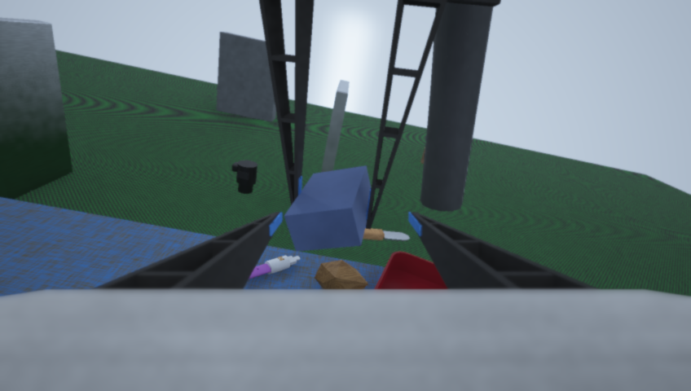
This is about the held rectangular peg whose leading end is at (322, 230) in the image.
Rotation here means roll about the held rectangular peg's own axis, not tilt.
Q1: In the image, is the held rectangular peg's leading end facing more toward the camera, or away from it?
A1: toward

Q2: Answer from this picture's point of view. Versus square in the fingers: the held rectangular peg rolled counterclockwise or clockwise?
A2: counterclockwise

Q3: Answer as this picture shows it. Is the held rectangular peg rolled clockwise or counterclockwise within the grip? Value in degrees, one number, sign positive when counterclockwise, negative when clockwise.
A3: 18

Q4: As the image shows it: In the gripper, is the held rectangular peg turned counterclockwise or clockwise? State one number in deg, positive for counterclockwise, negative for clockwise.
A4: 18

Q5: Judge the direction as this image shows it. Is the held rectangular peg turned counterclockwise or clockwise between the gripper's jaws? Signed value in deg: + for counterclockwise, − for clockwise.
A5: 18
